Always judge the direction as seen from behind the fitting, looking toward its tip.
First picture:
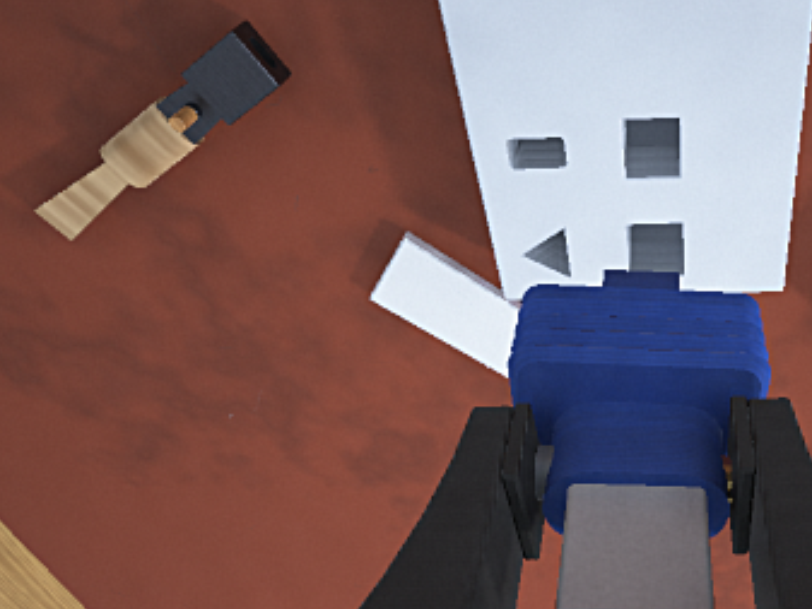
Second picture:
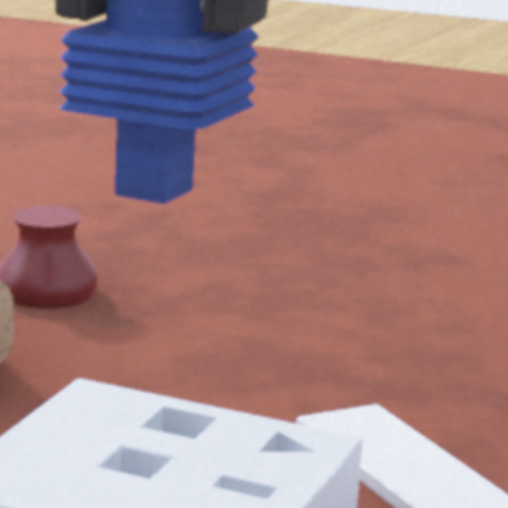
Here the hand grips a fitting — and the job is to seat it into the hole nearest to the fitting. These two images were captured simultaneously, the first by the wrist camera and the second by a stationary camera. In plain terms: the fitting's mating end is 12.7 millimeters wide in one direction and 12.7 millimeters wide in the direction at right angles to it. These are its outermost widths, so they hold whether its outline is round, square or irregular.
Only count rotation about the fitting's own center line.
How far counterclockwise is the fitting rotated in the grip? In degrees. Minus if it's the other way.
-5
